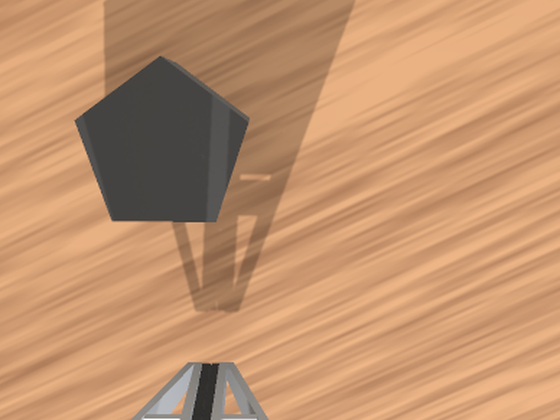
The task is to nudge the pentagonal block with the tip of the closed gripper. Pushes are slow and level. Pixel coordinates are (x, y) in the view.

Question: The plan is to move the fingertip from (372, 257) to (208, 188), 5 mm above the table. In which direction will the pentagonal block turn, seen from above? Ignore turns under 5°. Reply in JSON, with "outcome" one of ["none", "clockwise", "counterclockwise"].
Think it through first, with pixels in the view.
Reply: In the view, it goes mostly left.
The center of mass is at (170, 144). Projected to the push's height, it's at (175, 142).
The push's line passes below the center of mass.
Pushing left, below the center of mass, turns it clockwise.
Answer: {"outcome": "clockwise"}
